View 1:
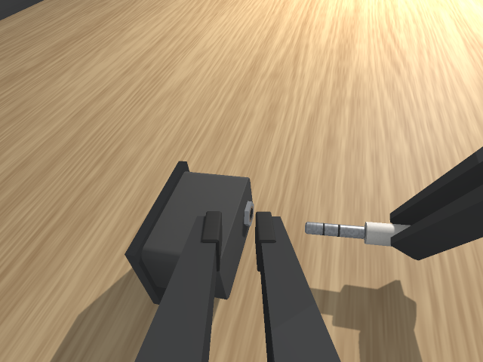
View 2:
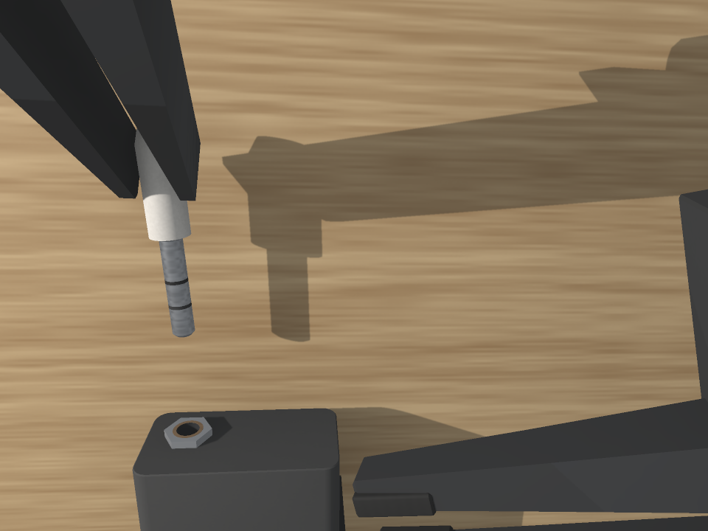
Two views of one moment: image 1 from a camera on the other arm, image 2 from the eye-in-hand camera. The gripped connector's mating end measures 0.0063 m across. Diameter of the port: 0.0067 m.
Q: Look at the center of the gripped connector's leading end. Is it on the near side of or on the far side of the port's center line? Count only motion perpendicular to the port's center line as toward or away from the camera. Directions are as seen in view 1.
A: Far side
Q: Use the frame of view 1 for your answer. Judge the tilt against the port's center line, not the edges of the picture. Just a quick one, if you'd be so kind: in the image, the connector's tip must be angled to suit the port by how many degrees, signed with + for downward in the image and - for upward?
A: -2°
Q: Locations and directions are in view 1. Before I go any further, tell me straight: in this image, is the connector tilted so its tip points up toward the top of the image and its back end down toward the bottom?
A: No
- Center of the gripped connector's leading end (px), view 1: (305, 227)
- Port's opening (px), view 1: (251, 214)
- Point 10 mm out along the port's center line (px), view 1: (269, 216)
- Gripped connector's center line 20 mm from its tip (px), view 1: (344, 231)
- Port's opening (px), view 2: (188, 429)
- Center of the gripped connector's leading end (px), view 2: (184, 334)
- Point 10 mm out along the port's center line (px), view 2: (185, 399)
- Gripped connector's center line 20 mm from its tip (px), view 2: (175, 269)
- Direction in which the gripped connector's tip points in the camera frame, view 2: [0.03, 0.94, 0.33]
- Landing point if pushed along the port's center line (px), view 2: (191, 418)
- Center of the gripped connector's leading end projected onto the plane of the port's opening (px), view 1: (252, 220)
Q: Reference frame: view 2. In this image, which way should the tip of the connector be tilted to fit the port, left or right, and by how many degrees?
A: Left, 3 degrees
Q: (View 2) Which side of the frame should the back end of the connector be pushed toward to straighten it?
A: Right
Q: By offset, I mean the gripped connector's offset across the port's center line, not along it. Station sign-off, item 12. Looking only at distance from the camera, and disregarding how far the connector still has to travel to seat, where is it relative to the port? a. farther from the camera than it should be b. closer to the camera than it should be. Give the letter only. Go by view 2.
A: a
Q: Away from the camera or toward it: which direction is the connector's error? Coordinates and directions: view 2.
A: Away from the camera.
